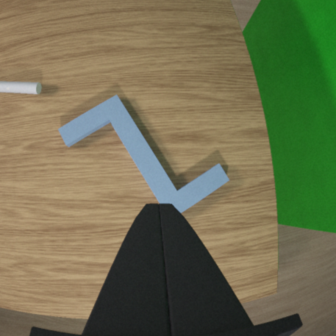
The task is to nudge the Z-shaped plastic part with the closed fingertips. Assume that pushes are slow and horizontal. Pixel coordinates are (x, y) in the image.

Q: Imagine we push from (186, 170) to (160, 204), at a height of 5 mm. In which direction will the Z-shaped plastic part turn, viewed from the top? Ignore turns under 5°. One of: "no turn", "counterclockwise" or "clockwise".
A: clockwise
